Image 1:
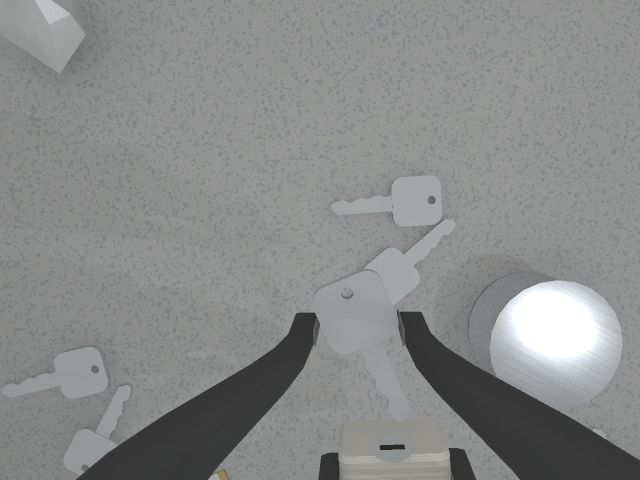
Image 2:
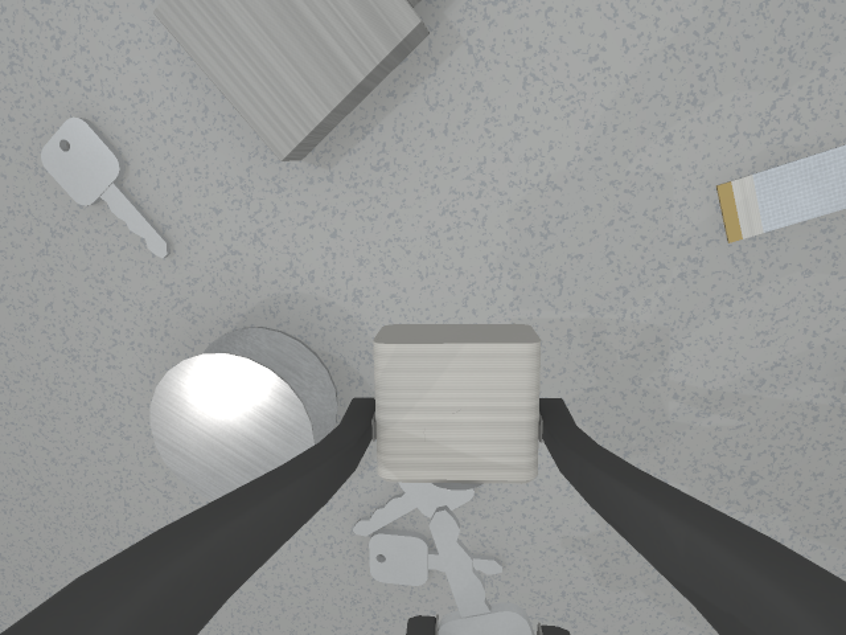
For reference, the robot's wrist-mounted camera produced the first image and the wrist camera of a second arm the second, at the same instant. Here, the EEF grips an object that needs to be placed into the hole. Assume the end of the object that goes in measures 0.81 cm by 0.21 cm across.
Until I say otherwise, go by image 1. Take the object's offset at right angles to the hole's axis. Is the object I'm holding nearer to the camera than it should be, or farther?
It's farther than it should be.
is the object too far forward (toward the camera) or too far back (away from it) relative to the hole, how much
too far back, 1.9 mm
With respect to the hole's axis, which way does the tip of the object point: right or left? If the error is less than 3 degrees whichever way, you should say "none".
right
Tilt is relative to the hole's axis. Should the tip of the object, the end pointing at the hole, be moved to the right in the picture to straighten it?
No
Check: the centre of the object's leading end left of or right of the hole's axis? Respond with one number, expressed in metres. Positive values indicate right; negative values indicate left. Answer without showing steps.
+0.0039
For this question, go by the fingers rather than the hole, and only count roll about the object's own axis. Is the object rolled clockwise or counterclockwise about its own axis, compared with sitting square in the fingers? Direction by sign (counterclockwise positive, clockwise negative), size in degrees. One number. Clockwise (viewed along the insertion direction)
+5
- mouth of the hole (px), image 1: [392, 447]
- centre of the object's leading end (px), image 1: [401, 418]
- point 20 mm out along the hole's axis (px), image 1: [388, 394]
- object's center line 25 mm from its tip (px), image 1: [374, 355]
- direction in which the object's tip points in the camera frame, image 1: [0.39, 0.91, 0.15]
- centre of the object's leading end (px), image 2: [441, 508]
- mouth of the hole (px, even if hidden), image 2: [457, 475]
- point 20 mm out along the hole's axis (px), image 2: [457, 551]
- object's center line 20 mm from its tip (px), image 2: [465, 579]
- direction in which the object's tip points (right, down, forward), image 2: [-0.31, -0.94, -0.16]
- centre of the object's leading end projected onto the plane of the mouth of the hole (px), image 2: [440, 472]
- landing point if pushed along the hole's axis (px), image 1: [403, 443]
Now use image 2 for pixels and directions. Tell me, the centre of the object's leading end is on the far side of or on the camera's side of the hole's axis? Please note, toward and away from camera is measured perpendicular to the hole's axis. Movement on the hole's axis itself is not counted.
far side
